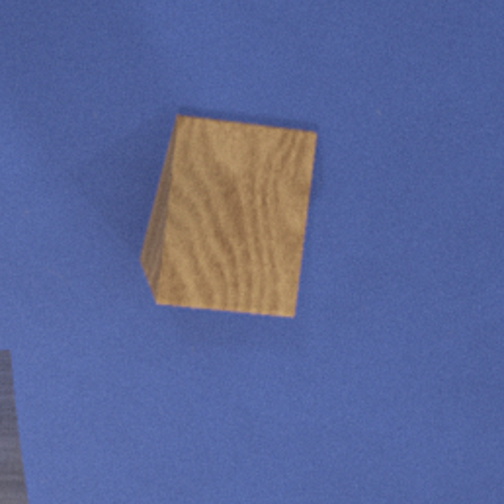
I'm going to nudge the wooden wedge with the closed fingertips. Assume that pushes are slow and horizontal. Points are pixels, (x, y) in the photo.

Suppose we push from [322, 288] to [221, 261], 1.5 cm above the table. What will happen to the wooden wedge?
It slides, and turns clockwise by about 20° (seen from above).
